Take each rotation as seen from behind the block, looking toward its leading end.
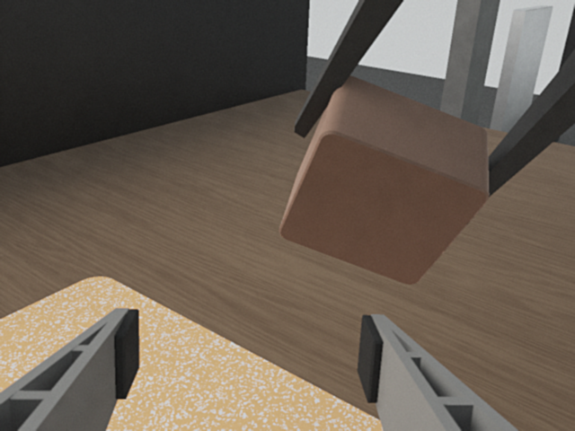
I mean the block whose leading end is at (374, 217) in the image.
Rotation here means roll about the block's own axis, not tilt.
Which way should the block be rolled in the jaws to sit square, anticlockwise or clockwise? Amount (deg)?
anticlockwise, 15 degrees
